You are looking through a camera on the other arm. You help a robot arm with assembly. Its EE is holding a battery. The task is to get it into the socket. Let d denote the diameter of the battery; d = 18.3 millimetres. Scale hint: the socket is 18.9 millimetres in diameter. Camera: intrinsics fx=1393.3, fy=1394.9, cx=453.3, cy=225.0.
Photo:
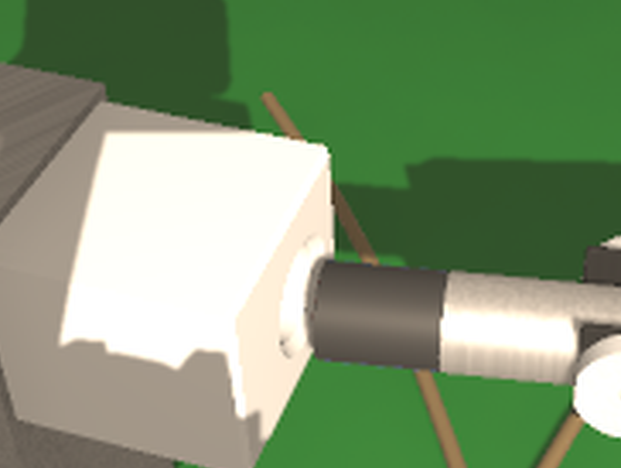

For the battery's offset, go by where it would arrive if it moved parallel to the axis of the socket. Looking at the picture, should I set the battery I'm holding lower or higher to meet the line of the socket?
higher
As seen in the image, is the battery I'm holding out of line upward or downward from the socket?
downward
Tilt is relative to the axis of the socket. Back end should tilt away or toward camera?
toward
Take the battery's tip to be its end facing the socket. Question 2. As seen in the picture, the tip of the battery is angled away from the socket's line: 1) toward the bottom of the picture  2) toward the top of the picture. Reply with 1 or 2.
1
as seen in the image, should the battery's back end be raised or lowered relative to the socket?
it should be lowered.
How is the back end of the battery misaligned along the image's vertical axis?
Tilted up
